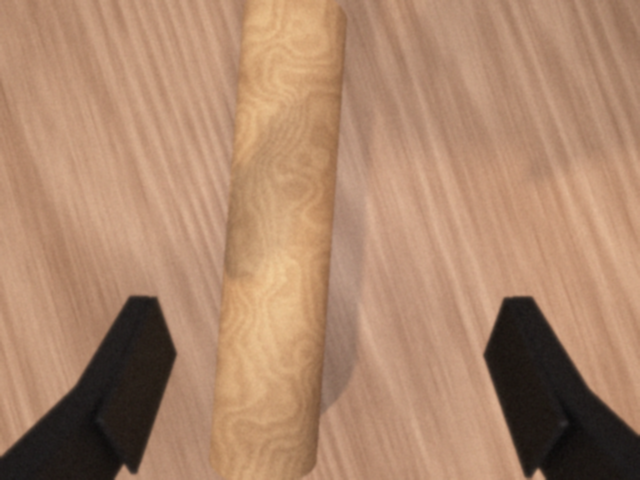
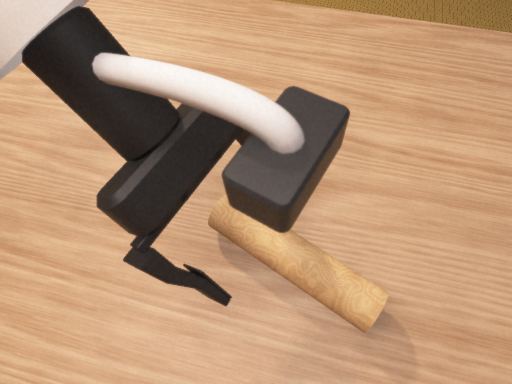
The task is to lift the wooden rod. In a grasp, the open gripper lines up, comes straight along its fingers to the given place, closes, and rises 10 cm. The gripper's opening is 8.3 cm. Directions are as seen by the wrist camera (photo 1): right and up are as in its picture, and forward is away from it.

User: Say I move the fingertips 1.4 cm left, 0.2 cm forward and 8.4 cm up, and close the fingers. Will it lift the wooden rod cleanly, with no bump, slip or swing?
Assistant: No
